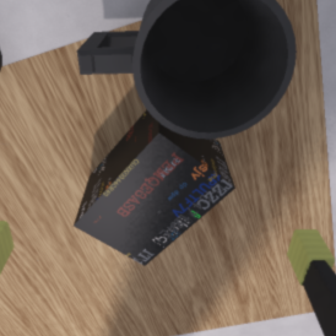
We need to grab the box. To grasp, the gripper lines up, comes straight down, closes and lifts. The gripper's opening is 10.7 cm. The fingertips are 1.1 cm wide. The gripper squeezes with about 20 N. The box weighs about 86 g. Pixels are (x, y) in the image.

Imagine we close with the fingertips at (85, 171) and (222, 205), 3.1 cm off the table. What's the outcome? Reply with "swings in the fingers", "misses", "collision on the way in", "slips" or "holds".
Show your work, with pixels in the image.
Way in: clear.
The fingers overlap it by 2.9 cm from their tips.
Width at the pads: 6.9 cm
Once gripped, the pads press on it about 20° from head-on.
Weight: about 86 g
Center of mass: (151, 180), 0.6 cm horizontally from the middle of where it's gripped
The pads can hold that.
Answer: holds
